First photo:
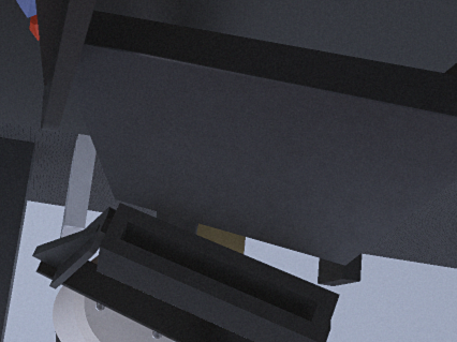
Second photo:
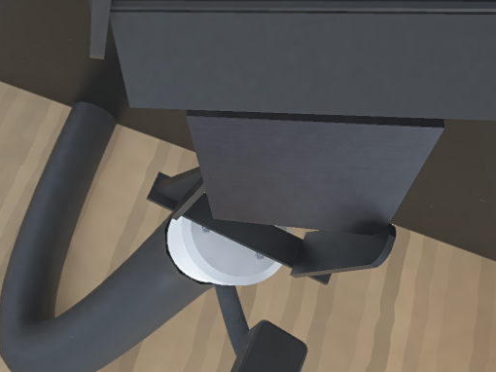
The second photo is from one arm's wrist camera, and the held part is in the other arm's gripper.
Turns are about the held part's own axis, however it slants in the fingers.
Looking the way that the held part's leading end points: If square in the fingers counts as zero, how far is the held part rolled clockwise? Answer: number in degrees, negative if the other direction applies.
15
